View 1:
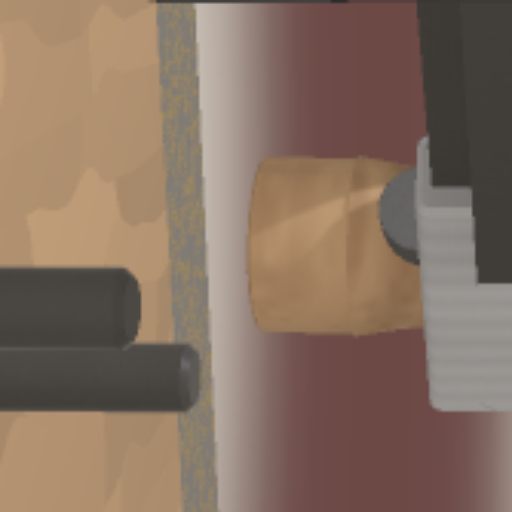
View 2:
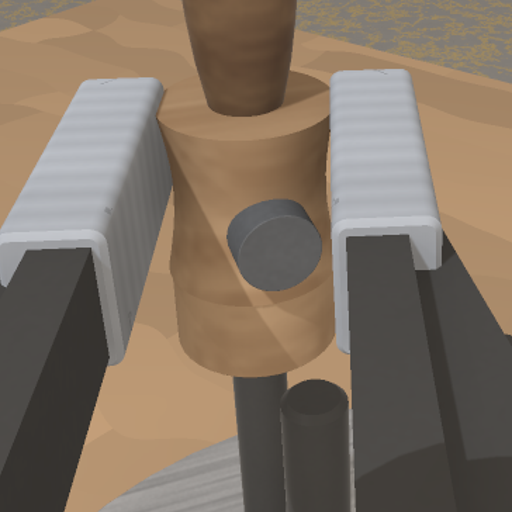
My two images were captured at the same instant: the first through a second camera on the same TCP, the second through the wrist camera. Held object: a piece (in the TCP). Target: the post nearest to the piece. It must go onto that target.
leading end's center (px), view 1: [263, 244]
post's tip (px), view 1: [132, 309]
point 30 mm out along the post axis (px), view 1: [452, 311]
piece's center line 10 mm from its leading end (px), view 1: [369, 246]
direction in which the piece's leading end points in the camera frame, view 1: [-1.00, -0.02, 0.01]
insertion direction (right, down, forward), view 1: [-1.00, -0.01, 0.00]
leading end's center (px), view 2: [258, 328]
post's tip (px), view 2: [314, 396]
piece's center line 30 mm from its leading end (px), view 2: [243, 66]
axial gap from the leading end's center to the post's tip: 12.1 mm
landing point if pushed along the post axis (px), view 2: [264, 416]
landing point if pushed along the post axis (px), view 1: [135, 243]
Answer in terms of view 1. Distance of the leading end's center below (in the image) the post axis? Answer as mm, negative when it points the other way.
-6.2
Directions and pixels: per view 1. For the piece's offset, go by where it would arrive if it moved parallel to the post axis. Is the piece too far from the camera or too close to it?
Too far from the camera, by 0.7 mm.
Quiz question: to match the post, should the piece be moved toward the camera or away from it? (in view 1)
Toward it
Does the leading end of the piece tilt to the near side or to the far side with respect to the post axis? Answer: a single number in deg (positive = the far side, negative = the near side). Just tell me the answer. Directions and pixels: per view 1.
0
